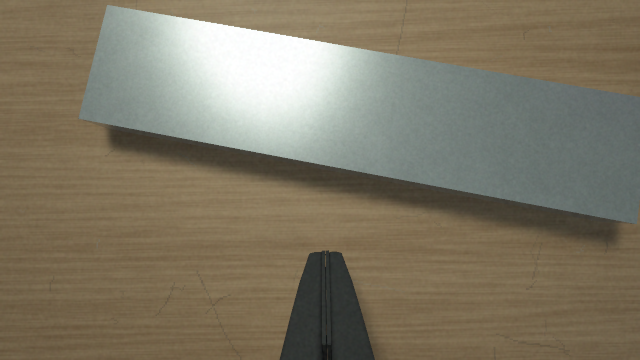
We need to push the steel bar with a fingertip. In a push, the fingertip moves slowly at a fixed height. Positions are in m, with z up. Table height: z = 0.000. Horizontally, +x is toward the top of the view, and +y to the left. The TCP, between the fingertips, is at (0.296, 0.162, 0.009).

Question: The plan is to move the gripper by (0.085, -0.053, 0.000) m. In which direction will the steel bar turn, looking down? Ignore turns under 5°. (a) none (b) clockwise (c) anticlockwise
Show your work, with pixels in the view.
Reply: The push goes from (325, 259) to (465, 33).
In the view, it goes mostly up.
The center of mass is at (357, 114).
The push's line passes right of the center of mass.
Pushing up, right of the center of mass, turns it counterclockwise.
Answer: c

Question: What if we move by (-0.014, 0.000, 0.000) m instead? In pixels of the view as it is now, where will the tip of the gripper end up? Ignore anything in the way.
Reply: (325, 298)

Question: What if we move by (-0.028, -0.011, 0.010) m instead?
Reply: (359, 353)

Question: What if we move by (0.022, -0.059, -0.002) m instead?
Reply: (485, 199)

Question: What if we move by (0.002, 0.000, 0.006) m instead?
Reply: (326, 256)
